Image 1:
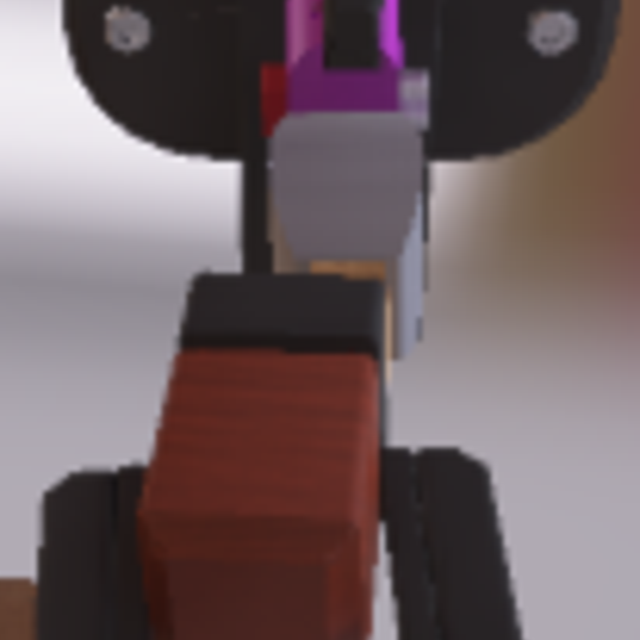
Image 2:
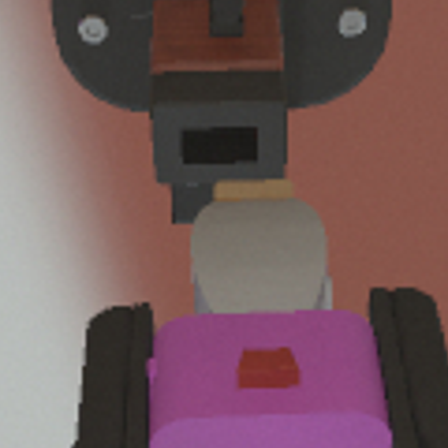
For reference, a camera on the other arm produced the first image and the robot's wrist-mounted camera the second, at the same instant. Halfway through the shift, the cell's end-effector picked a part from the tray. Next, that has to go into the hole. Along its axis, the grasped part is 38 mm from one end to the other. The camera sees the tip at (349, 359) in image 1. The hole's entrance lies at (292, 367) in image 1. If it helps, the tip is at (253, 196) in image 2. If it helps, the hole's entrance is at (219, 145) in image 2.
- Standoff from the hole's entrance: 6 mm
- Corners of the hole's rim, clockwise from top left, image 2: (180, 128), (258, 126), (258, 162), (182, 164)
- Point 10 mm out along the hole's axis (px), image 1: (306, 275)
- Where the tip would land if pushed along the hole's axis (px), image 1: (342, 412)
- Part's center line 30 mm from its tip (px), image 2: (266, 384)
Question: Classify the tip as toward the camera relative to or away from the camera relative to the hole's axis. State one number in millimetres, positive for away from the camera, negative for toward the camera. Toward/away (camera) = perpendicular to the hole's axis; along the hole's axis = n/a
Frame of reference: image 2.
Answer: +3
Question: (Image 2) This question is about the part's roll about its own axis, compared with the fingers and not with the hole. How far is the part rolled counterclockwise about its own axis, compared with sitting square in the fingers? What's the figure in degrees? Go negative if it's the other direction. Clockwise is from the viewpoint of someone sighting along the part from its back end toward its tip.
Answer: -2
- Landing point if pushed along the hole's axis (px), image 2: (251, 165)
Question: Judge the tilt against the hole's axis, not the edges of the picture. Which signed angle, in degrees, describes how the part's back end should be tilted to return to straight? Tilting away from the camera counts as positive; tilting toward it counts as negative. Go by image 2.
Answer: +5°
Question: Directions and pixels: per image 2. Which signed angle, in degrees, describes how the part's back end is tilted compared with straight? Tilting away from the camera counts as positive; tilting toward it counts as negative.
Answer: -5°
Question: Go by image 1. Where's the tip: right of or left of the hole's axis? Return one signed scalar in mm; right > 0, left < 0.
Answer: +4
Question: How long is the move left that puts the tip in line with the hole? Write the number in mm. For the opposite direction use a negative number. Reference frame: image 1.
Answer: +4
